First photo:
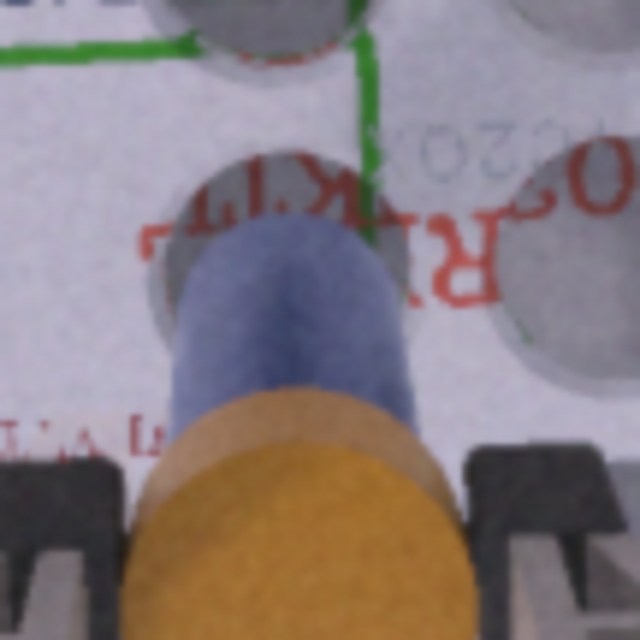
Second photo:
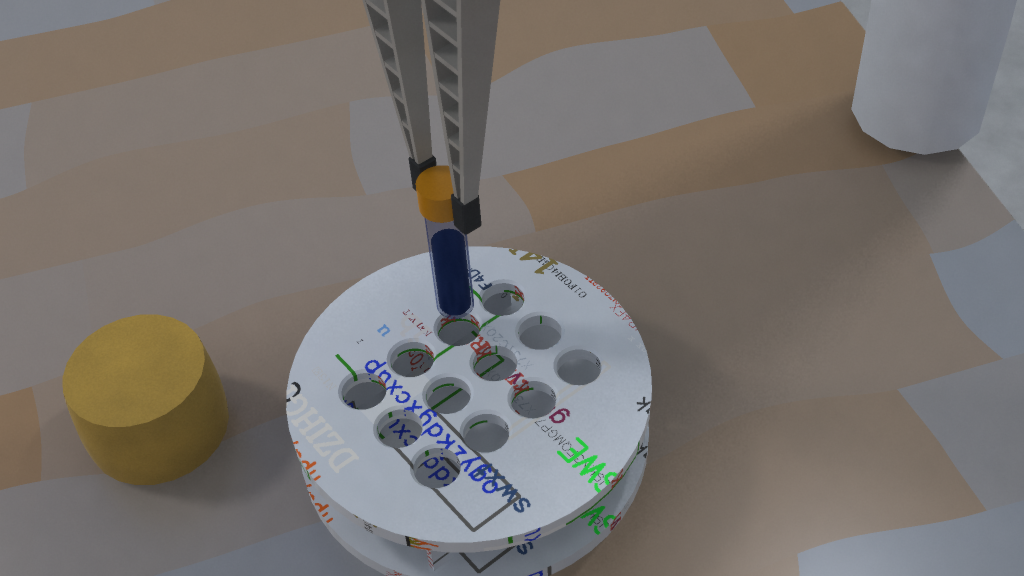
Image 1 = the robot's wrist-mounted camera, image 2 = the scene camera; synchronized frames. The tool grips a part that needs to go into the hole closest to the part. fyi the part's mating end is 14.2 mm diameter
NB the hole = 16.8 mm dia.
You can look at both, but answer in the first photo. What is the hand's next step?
It's lined up and straight, so slide it straight in.
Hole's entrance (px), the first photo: [288, 278]
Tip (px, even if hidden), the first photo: [289, 318]
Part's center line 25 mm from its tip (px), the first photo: [292, 413]
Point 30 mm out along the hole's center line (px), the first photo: [291, 382]
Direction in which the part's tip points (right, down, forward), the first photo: [-0.02, -0.29, 0.96]
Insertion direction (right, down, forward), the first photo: [-0.02, -0.29, 0.96]
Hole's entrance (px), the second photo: [458, 326]
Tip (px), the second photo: [455, 306]
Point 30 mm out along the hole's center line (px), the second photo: [451, 275]
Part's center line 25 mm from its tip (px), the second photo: [450, 261]
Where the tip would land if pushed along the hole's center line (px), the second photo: [458, 326]
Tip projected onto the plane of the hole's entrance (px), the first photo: [288, 278]
